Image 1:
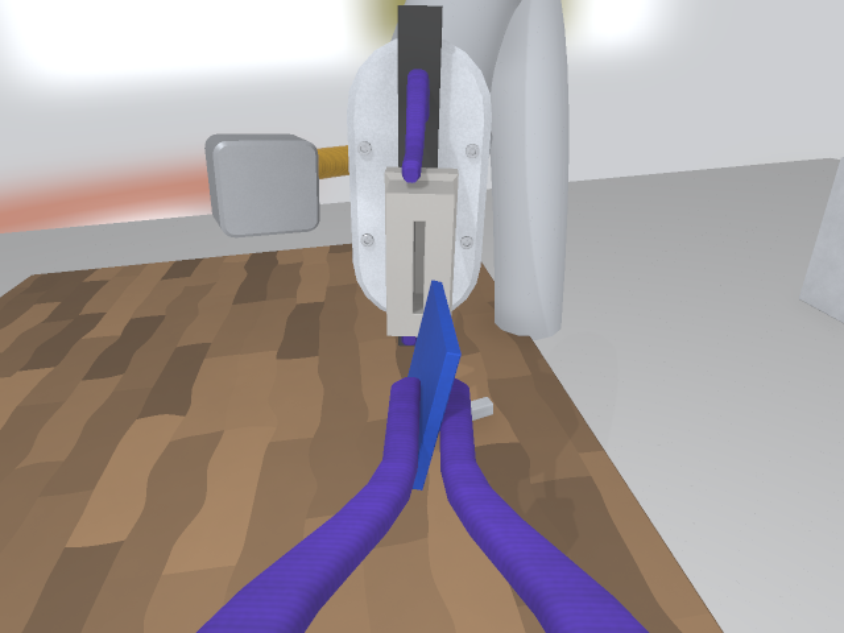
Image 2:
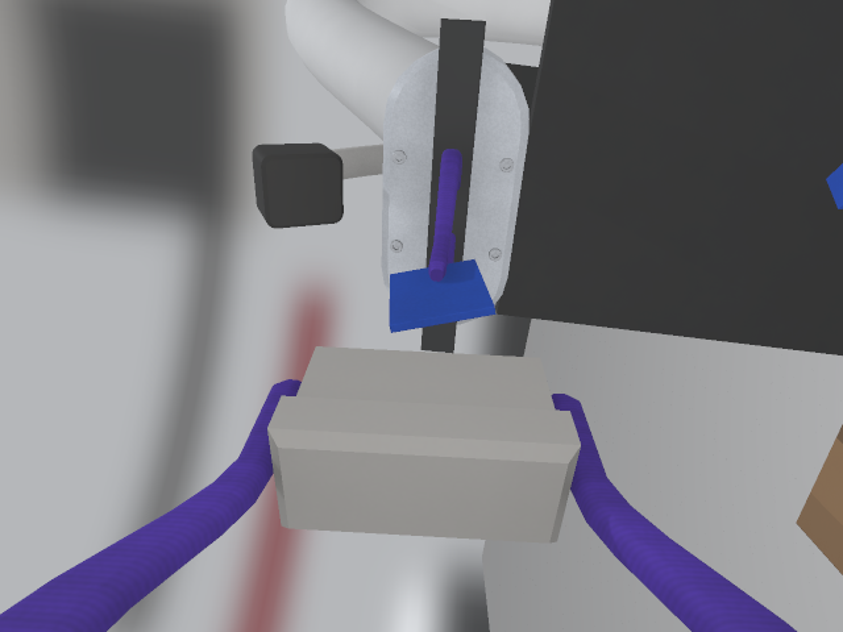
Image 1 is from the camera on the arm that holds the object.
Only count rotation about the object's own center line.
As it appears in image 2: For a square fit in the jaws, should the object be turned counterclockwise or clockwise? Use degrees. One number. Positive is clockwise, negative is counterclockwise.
+12.6
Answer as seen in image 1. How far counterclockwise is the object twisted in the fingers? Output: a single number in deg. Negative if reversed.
-12.6
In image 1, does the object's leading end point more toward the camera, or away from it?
away
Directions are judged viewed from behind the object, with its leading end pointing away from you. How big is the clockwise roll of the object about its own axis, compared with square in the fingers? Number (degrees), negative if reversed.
+12.6
